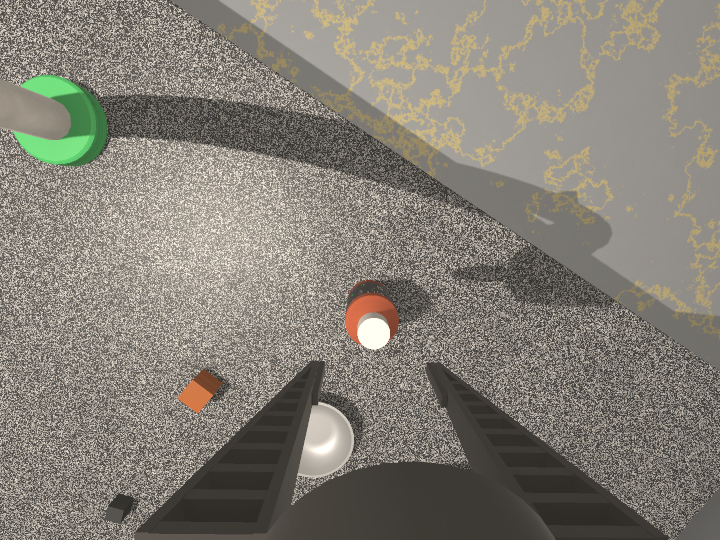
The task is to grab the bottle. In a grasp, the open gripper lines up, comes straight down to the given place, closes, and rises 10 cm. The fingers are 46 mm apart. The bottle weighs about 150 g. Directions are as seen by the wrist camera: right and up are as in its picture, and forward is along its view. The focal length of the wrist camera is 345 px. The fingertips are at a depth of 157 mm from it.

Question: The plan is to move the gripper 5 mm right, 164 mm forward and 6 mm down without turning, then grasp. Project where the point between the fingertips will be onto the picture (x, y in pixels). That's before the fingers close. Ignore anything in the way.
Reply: (372, 324)

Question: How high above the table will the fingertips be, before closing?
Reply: 94 mm

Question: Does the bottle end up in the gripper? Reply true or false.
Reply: true

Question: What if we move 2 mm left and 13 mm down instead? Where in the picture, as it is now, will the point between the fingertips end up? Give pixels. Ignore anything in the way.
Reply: (371, 395)

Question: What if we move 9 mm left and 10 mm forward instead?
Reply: (356, 361)

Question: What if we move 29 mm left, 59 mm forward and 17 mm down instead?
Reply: (324, 367)

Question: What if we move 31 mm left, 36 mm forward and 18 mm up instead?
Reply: (317, 316)
